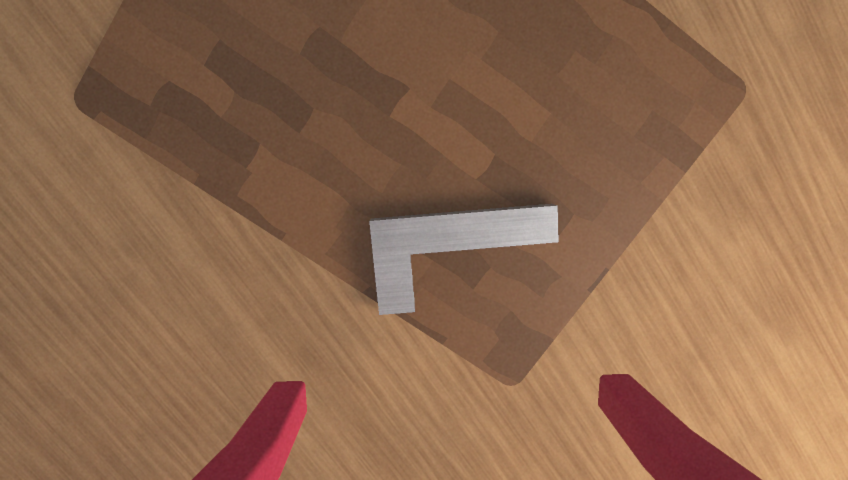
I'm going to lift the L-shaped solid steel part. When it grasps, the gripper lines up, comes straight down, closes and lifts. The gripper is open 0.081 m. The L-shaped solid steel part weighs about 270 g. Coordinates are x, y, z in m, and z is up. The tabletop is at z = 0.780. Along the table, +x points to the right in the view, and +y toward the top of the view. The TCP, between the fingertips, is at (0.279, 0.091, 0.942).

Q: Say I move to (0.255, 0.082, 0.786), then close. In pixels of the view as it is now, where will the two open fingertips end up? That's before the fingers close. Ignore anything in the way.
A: (326, 276) and (457, 274)

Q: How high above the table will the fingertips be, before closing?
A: 0.006 m

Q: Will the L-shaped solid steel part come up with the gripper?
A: Yes
